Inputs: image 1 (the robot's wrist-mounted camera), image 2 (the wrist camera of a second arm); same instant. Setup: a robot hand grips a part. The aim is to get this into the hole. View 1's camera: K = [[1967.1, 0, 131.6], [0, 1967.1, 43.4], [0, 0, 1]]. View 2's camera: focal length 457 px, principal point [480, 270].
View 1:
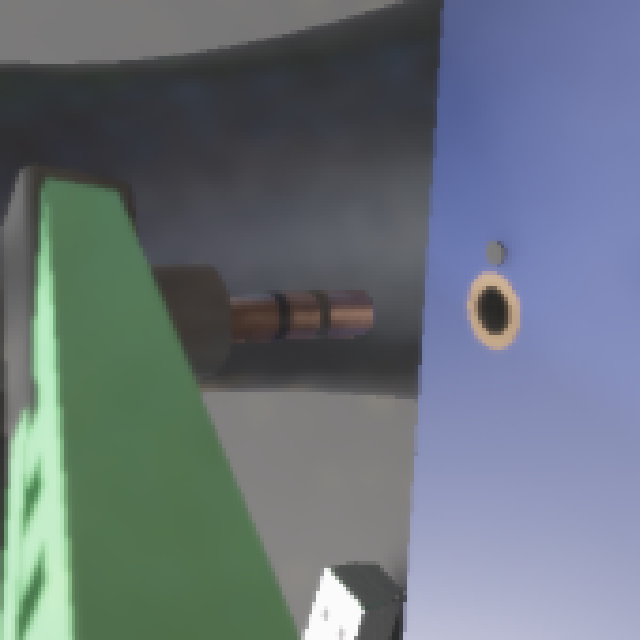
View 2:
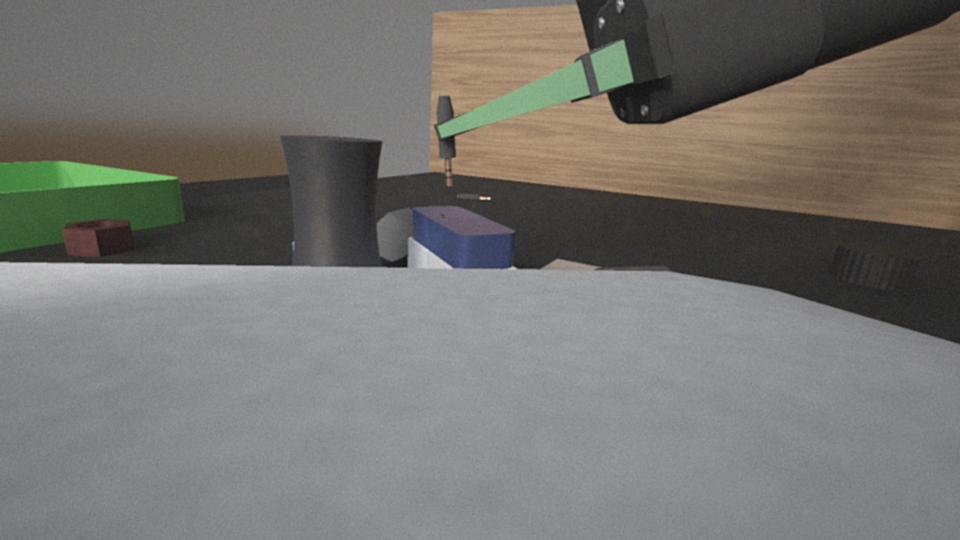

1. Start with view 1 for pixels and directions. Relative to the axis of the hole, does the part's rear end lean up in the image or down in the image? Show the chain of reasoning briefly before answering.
Tip at [366, 311]
10 mm back along its center line: [251, 317]
If it were straight, that would be at [257, 325]
The difference has a component of 9.2 px up in the image
At about 13.78 px/mm, that's 9.2 / 13.78 = 0.7 mm
Its rear end leans asin(0.7 / 10) = 4° that way, so its tip points down in the image
So: up
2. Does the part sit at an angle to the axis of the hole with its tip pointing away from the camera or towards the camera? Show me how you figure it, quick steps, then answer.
If it were straight, the part would be seen about 53° from end-on
It's seen about 57° from end-on
Its rear end leans 57 - 53 = 4° away from the camera, so its tip points towards the camera
So: towards
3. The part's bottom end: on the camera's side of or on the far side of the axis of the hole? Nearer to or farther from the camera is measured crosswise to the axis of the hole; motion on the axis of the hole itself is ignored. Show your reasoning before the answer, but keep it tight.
View 1: tip at [366, 311], hole at [493, 310]
View 2: tip at [449, 186], hole at [445, 217]
Let g be the gap along the axis, d the offset away from view 1's camera, and s the offset downward in view 1
s ≈ -1.2 mm
In view 1 it looks 9.4 mm out along the axis: 0.76 g + 0.65 d = 9.4
In view 2 it looks 15.4 mm out along the axis: 0.98 g - 0.13 d - 0.14 s = 15.4
Solving: g = 15.1 mm, d = -3.2 mm
So: camera's side
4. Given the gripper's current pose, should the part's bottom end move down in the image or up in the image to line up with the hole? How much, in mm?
down, 1.2 mm
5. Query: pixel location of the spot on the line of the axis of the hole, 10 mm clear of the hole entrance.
[396, 323]
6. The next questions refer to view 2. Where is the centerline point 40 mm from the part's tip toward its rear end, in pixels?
[444, 101]
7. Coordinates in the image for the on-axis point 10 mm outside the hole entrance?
[446, 197]
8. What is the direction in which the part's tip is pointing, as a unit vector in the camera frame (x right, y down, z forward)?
[0.04, 0.95, 0.30]
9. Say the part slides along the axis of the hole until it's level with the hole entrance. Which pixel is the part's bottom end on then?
[448, 216]
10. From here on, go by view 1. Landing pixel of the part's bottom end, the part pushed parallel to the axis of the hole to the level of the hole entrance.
[516, 292]
